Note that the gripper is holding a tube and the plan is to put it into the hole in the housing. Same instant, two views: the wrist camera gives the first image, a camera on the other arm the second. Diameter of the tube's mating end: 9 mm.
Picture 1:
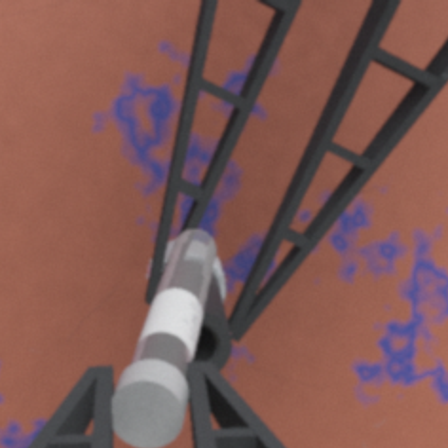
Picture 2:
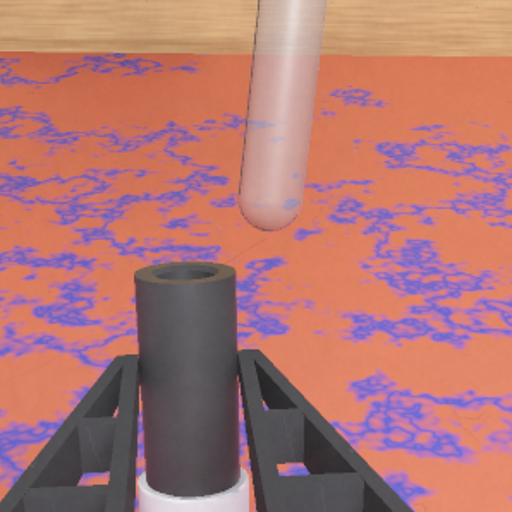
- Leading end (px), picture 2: [266, 230]
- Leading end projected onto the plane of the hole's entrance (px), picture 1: [193, 230]
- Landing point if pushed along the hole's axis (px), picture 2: [267, 305]
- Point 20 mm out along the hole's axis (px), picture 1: [200, 381]
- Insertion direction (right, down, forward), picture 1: [-0.07, -0.48, 0.87]
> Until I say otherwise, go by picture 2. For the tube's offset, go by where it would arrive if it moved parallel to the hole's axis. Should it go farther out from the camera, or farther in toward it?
Farther out from the camera, 24 mm.
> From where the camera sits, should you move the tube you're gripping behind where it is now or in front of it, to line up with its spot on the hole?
Behind
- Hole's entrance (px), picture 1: [195, 346]
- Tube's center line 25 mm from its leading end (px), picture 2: [287, 42]
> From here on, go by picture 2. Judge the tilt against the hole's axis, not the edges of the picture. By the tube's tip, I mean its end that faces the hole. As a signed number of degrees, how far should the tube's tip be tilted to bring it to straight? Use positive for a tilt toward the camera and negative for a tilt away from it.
-3.8°
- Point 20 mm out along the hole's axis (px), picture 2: [180, 149]
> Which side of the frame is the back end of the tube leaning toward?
Right
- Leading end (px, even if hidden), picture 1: [196, 245]
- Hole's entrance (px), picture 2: [185, 272]
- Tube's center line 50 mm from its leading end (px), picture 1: [170, 332]
